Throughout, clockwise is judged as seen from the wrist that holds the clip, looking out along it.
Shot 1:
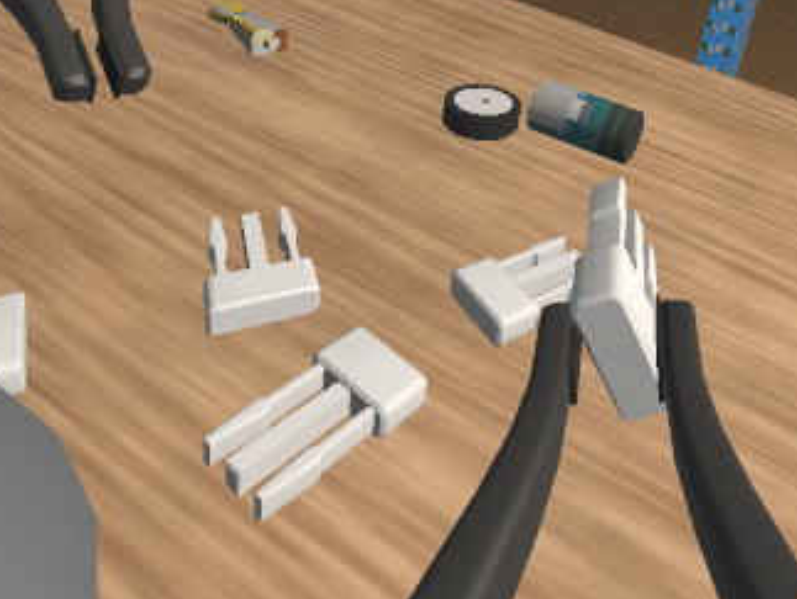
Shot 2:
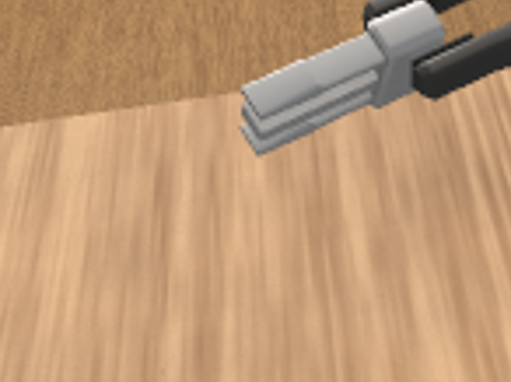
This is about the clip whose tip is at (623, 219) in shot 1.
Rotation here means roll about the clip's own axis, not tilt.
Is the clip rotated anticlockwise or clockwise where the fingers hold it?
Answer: Anticlockwise
